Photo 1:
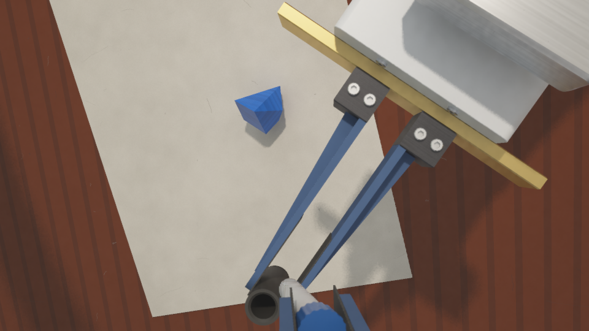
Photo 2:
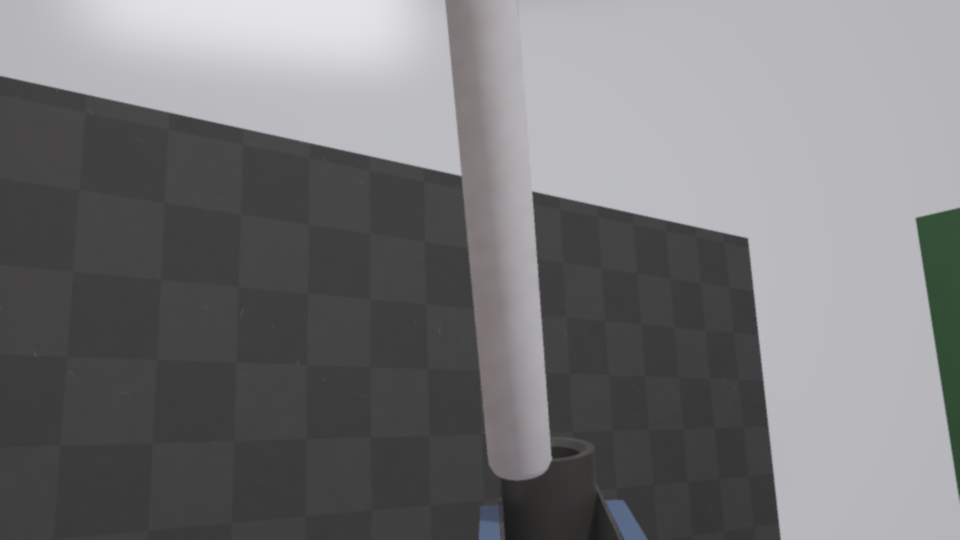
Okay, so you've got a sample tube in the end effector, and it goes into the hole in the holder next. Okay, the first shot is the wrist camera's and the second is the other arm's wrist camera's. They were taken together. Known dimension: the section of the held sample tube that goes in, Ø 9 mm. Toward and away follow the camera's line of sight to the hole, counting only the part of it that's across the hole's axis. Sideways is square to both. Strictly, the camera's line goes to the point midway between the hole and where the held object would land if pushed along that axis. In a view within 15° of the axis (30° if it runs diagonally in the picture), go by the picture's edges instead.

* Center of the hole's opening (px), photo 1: [262, 307]
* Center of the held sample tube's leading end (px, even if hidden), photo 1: [289, 289]
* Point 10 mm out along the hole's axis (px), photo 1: [259, 314]
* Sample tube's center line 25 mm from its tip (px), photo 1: [295, 296]
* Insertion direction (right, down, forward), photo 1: [0.07, -0.01, 1.00]
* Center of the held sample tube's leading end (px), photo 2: [520, 466]
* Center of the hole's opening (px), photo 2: [546, 448]
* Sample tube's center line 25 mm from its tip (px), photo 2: [506, 299]
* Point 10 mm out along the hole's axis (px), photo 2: [543, 386]
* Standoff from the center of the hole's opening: 1.0 mm
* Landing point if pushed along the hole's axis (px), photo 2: [520, 473]
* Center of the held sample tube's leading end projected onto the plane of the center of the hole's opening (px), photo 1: [289, 288]

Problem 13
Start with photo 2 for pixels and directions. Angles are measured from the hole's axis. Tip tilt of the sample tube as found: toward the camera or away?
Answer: As found, the tip is tilted 12° away from the camera.

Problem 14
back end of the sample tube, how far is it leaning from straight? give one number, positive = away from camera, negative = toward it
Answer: -12°

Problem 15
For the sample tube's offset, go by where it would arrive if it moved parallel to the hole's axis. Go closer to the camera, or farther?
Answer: Farther.

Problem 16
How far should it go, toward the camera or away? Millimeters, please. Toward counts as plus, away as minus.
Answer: -13.1 mm

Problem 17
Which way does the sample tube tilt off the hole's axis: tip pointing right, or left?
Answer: Right

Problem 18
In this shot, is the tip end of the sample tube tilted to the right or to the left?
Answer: It's tilted to the right.

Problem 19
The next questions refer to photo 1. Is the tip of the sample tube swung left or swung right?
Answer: It's swung left.

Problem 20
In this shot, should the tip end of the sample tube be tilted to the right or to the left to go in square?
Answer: It should be tilted to the right.
